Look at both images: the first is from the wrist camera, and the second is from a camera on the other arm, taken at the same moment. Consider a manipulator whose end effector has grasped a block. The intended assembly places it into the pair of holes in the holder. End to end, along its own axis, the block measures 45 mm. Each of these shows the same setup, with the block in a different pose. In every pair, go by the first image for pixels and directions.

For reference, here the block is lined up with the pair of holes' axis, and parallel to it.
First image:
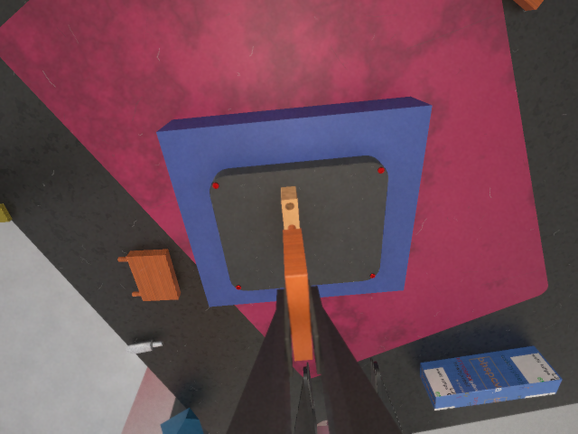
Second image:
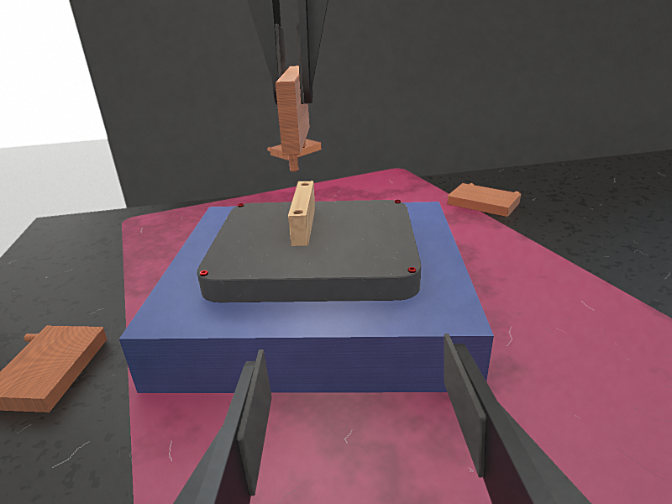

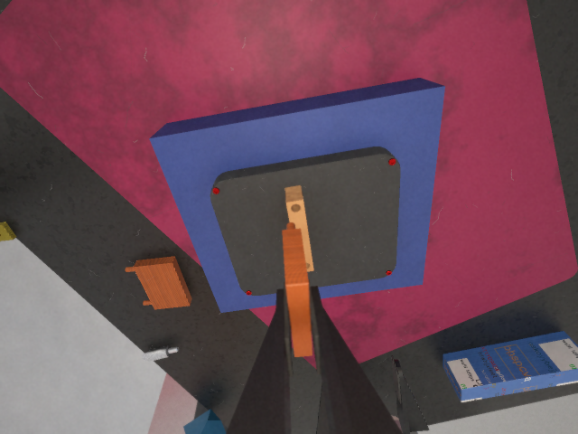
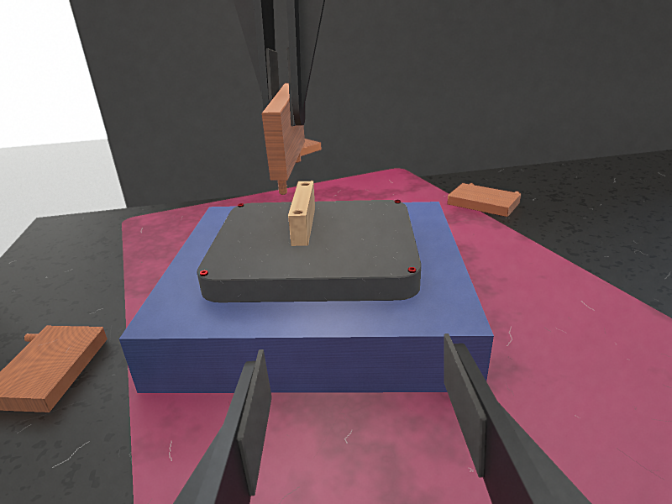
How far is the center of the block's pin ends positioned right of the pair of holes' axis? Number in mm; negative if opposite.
-5.2

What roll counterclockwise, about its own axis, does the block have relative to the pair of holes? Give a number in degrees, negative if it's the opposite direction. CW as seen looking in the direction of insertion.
-4

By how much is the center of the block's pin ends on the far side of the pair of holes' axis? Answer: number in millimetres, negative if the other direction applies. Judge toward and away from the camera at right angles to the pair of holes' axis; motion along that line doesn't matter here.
0.7

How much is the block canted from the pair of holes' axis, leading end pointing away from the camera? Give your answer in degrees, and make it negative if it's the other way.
-5

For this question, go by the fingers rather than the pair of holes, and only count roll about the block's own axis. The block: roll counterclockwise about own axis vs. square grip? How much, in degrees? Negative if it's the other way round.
0

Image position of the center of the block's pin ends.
[293, 254]

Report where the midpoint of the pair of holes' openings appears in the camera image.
[301, 239]

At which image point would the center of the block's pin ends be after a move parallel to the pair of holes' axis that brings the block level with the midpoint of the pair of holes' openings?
[292, 241]

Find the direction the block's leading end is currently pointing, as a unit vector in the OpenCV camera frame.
[-0.05, -0.61, 0.79]

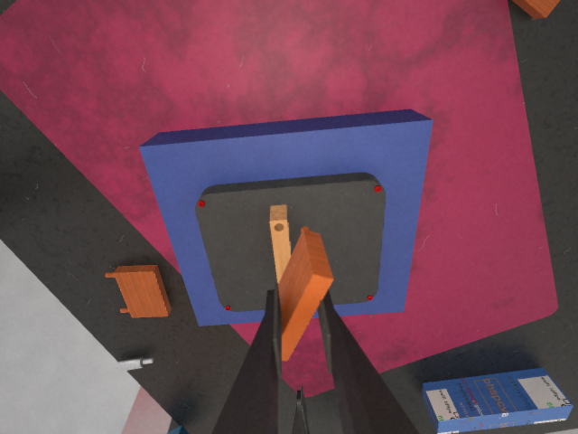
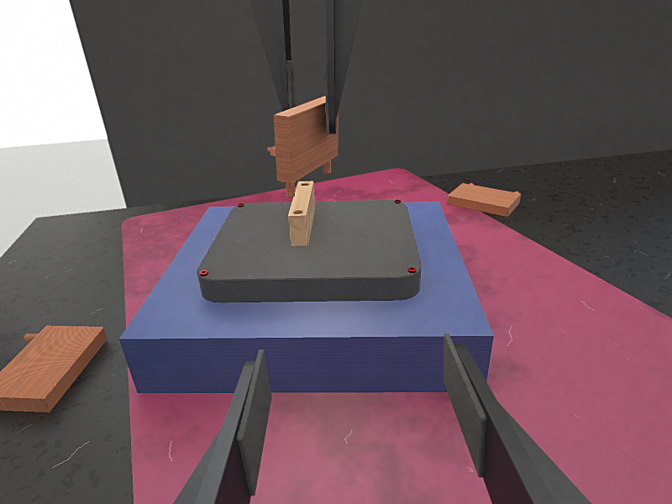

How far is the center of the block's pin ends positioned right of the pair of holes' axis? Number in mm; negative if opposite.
4.8

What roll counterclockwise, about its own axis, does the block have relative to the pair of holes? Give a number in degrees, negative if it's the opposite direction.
-25

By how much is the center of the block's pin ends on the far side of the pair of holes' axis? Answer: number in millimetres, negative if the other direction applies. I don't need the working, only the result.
-3.8

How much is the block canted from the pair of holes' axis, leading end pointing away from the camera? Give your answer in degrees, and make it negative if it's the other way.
0

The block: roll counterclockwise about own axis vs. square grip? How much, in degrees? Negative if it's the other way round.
-25

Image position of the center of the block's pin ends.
[290, 259]

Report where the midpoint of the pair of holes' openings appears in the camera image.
[282, 258]

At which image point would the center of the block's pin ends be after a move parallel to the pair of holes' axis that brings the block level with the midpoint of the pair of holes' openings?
[290, 253]

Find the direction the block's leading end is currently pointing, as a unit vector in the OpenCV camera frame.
[-0.06, -0.51, 0.86]
